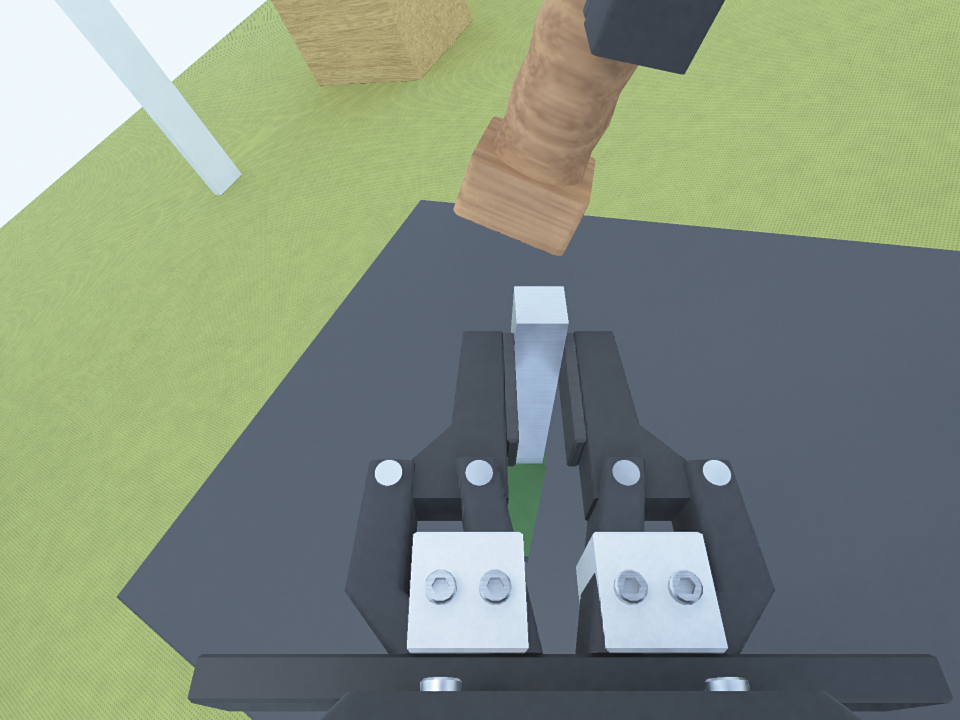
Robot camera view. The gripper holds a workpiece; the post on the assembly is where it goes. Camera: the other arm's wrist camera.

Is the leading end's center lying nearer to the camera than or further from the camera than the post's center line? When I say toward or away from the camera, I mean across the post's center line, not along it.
nearer
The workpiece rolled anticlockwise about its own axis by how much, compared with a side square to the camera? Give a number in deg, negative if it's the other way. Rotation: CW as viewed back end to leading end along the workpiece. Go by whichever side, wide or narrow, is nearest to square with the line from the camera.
+2
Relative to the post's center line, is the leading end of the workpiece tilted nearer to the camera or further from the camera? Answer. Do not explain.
nearer
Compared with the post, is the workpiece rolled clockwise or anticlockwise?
clockwise
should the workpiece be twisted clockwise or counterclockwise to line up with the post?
counterclockwise
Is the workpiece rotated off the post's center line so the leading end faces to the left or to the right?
left
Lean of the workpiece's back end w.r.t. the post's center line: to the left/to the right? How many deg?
right, 17°
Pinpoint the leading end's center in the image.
[516, 209]
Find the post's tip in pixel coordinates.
[540, 304]
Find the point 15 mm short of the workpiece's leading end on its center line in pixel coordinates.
[552, 124]
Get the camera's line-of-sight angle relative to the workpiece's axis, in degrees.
62°
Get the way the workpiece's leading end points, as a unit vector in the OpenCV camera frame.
[-0.31, 0.68, 0.67]
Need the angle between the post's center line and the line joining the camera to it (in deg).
44°
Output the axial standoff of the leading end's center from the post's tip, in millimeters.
22.4 mm
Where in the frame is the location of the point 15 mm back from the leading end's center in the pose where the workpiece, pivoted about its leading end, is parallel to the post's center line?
[522, 124]
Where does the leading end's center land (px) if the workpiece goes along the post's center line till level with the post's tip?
[509, 304]
